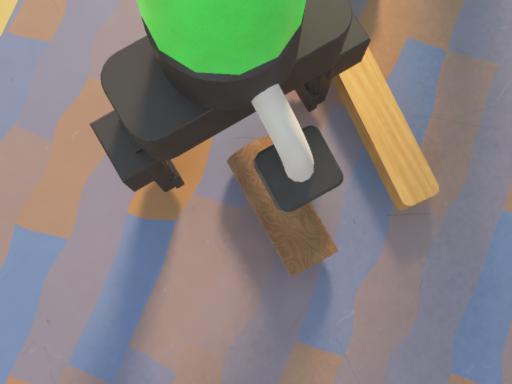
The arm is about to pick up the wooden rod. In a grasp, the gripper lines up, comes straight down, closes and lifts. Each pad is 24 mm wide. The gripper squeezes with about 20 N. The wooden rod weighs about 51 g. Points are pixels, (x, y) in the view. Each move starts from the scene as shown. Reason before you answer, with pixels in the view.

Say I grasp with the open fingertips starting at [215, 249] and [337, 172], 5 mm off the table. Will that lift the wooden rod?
Way in: clear.
The fingers overlap it by 30 mm from their tips.
Width at the pads: 35 mm
Once gripped, the pads press on it head-on.
Weight: about 51 g
Center of mass: [281, 206], 1 mm horizontally from the middle of where it's gripped
The pads can hold that.
Answer: Yes

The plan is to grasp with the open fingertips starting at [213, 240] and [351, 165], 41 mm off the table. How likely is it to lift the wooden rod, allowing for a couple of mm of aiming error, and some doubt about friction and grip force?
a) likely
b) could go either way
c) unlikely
Way in: clear.
Between the pads: nothing. They close 6 mm short of it.
Answer: c

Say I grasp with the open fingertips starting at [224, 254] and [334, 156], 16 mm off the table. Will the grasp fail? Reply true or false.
Way in: clear.
The fingers overlap it by 19 mm from their tips.
Width at the pads: 41 mm
Once gripped, the pads press on it head-on.
Weight: about 51 g
Center of mass: [281, 206], 2 mm horizontally from the middle of where it's gripped
The pads can hold that.
Answer: false

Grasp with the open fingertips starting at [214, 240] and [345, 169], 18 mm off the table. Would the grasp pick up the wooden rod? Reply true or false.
Way in: clear.
The fingers overlap it by 17 mm from their tips.
Width at the pads: 34 mm
Once gripped, the pads press on it about 5° from head-on.
Weight: about 51 g
Center of mass: [281, 206], 1 mm horizontally from the middle of where it's gripped
The pads can hold that.
Answer: true

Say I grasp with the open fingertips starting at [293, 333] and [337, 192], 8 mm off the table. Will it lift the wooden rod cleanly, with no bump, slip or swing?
Way in: clear.
The fingers overlap it by 28 mm from their tips.
They meet a corner or a slope.
That's too steep for friction to hold.
Answer: No

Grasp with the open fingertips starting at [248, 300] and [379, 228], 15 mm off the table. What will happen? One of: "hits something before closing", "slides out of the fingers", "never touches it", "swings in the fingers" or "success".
Way in: clear.
The fingers overlap it by 20 mm from their tips.
Width at the pads: 34 mm
Once gripped, the pads press on it head-on.
Weight: about 51 g
Center of mass: [281, 206], 40 mm horizontally from the middle of where it's gripped
The pads can hold that.
Answer: success
